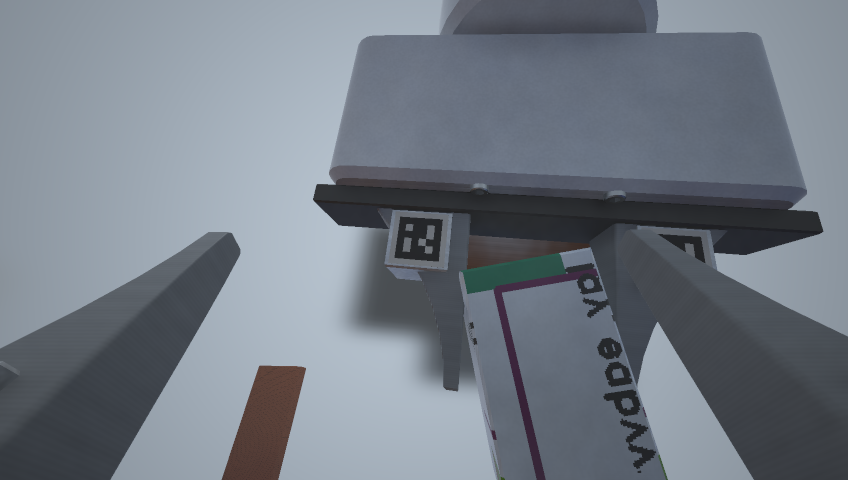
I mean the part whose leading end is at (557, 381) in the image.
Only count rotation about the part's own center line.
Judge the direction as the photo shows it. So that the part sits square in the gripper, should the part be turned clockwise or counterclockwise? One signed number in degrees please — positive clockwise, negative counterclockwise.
15
